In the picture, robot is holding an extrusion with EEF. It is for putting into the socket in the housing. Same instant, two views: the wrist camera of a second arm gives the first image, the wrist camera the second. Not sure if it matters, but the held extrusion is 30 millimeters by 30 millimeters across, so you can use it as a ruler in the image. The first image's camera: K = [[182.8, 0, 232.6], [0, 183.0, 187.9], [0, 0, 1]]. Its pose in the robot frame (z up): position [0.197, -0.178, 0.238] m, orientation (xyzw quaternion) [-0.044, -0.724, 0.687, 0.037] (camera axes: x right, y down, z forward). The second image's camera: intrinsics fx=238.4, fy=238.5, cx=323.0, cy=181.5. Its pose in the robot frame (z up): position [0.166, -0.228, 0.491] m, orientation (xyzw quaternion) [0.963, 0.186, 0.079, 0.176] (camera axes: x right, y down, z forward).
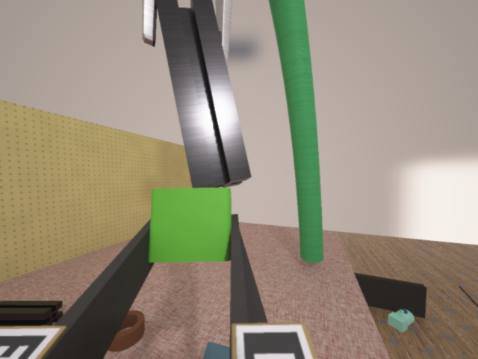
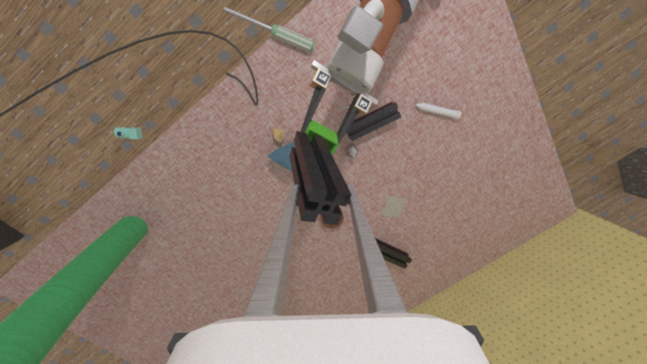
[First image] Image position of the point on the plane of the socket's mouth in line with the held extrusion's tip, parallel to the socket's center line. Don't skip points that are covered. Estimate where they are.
(219, 192)
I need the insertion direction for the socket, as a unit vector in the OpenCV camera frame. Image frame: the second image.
[0.01, -0.53, 0.85]
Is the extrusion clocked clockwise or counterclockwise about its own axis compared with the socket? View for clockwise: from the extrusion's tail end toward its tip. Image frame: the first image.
counterclockwise
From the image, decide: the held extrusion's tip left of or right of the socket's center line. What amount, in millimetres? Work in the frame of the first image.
right, 12.1 mm
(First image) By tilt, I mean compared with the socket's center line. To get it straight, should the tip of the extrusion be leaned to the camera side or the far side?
Lean it 2° to the camera side.
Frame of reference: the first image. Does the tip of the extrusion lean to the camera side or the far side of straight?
It leans to the far side, by 2°.
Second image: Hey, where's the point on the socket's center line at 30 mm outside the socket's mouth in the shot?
(315, 162)
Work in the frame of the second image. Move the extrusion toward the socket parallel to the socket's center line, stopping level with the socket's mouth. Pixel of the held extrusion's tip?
(306, 145)
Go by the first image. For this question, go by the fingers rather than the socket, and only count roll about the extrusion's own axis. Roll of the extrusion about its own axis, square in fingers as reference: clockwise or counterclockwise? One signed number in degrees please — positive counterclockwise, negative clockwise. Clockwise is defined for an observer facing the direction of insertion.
-20
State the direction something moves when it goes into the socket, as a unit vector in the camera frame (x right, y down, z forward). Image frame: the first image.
[0.01, 0.99, -0.14]
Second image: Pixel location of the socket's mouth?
(316, 150)
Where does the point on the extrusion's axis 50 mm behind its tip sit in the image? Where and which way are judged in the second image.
(313, 169)
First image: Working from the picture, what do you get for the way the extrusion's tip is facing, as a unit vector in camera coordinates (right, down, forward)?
[0.21, 0.98, -0.08]
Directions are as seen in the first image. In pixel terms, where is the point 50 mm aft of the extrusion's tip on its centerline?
(202, 104)
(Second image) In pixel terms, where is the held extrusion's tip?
(306, 146)
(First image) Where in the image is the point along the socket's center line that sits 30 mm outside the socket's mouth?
(198, 142)
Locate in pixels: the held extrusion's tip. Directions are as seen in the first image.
(219, 186)
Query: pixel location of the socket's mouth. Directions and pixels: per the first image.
(197, 192)
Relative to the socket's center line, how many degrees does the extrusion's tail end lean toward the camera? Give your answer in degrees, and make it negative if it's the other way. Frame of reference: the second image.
-1
